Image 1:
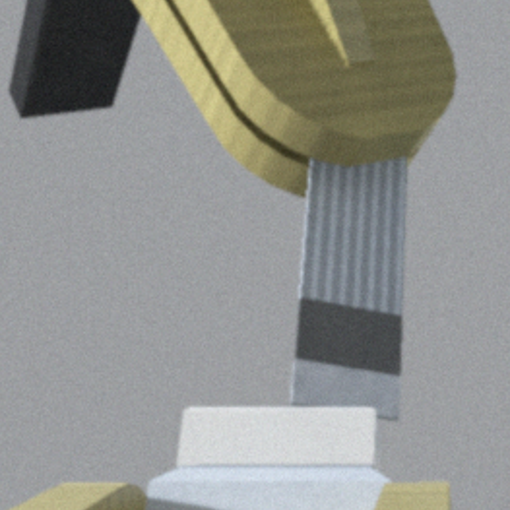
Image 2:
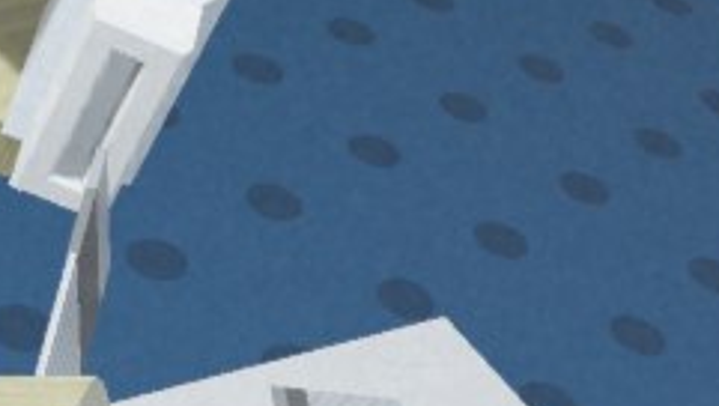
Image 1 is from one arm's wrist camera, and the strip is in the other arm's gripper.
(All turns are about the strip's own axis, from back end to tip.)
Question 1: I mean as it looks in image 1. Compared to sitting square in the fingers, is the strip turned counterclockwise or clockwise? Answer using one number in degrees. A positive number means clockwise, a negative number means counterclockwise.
-3

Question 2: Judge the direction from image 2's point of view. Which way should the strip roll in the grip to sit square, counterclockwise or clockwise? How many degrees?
counterclockwise, 3°

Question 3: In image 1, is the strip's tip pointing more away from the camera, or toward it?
toward

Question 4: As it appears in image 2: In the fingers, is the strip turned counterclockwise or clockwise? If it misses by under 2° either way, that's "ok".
clockwise
